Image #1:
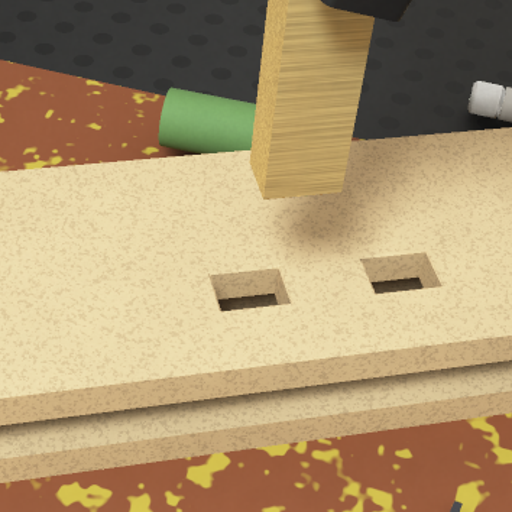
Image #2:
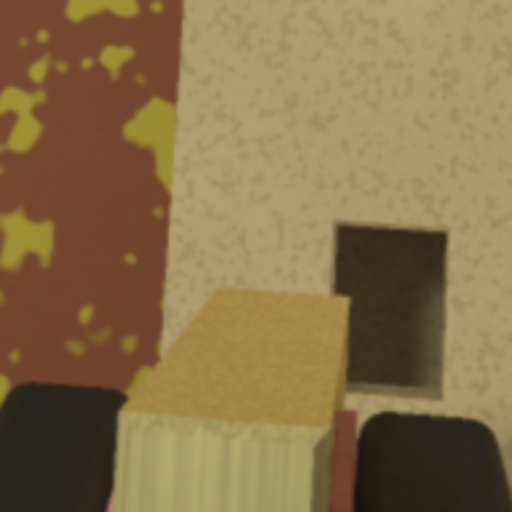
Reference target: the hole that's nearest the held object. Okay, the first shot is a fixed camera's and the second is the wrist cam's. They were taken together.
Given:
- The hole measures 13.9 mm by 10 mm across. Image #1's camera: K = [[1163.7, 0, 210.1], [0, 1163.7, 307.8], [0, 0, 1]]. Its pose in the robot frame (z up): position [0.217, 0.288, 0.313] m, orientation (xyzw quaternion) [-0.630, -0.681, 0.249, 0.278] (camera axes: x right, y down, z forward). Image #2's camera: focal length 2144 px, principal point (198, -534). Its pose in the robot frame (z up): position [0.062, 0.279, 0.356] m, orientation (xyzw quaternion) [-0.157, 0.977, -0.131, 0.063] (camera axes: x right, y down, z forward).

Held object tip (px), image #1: (294, 180)
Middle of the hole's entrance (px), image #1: (250, 287)
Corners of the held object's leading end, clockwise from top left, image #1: (254, 167), (322, 161), (335, 192), (265, 199)
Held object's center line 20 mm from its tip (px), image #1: (309, 83)
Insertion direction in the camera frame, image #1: [-0.06, 0.69, 0.72]
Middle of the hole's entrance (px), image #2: (389, 311)
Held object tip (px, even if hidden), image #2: (279, 389)
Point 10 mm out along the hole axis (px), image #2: (390, 323)
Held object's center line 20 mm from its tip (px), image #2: (265, 432)
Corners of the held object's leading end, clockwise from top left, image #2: (228, 296), (339, 305), (331, 485), (217, 475)
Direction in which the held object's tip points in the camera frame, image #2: [0.08, 0.28, 0.96]
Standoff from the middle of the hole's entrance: 33.8 mm
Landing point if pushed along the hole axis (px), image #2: (296, 337)
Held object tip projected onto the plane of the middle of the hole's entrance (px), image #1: (274, 316)
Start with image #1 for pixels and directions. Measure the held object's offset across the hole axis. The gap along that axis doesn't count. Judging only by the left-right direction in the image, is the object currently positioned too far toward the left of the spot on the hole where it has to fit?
No
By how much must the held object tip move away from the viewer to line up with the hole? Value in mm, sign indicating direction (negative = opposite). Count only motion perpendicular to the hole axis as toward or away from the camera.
+6.7
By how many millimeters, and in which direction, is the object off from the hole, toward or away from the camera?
6.7 mm toward the camera
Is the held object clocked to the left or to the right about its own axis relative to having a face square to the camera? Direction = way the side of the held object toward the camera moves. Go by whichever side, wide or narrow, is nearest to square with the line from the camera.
Right
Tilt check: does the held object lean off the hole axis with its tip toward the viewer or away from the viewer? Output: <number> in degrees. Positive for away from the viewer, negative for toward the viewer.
0
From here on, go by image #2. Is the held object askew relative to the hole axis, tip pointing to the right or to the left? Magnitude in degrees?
0 deg
